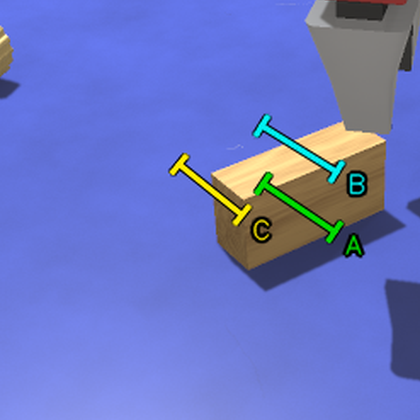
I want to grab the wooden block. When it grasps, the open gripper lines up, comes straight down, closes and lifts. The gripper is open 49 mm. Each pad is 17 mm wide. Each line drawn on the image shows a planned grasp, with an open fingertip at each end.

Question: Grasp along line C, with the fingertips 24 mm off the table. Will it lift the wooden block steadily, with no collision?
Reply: No.
